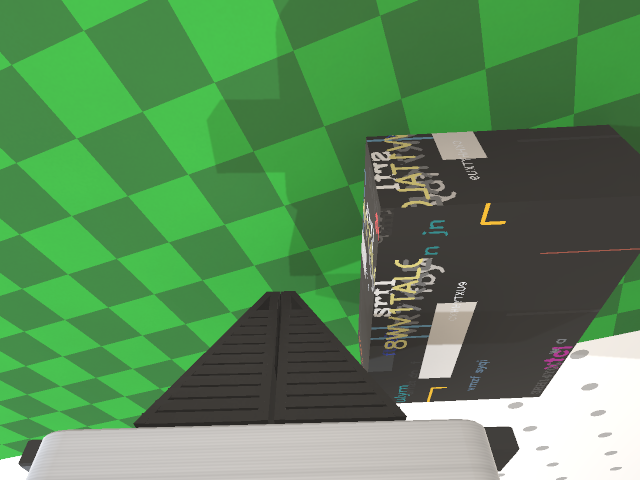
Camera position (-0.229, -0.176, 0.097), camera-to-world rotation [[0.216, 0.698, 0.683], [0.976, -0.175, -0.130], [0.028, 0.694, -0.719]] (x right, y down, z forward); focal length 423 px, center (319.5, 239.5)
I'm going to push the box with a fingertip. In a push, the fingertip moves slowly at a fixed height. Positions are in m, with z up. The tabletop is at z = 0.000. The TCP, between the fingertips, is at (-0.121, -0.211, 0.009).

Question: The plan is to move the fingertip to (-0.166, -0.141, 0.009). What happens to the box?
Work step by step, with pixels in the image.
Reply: The push goes from (281, 302) to (512, 142).
In the image, it goes mostly right.
The center of mass is at (466, 288). Projected to the push's height, it's at (462, 274).
The push's line passes above the center of mass.
Pushing right, above the center of mass, turns it clockwise.
Answer: It slides, and turns clockwise by about 40° (seen from above).
